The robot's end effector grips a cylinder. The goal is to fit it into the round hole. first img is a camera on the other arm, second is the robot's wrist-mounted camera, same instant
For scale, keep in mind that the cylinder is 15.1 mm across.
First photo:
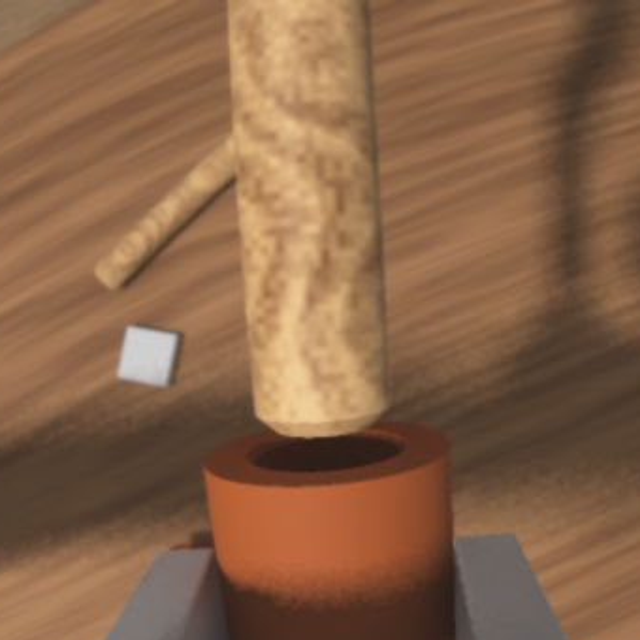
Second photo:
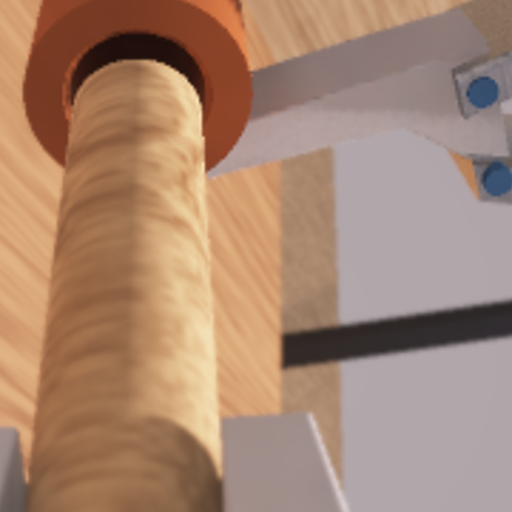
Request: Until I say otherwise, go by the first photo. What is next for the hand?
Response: It's lined up and straight, so guide it straight in.
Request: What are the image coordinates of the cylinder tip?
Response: [325, 424]
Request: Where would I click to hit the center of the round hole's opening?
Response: [326, 448]
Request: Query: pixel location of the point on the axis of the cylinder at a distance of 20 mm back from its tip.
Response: [311, 242]
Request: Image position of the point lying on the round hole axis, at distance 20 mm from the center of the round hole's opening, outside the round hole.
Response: [313, 267]
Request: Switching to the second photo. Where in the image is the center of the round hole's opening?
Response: [137, 96]
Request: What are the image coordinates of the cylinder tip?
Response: [137, 108]
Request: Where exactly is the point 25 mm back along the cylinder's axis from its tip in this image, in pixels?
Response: [132, 231]
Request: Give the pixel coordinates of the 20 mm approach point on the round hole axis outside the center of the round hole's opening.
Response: [133, 188]
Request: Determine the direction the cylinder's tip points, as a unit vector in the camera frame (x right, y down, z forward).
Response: [-0.05, -0.66, 0.75]
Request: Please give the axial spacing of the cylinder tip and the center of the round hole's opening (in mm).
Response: 2.7
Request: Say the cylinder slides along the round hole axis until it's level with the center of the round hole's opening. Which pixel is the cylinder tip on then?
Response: [137, 96]
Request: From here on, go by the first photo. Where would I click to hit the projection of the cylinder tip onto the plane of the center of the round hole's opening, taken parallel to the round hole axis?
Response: [326, 448]
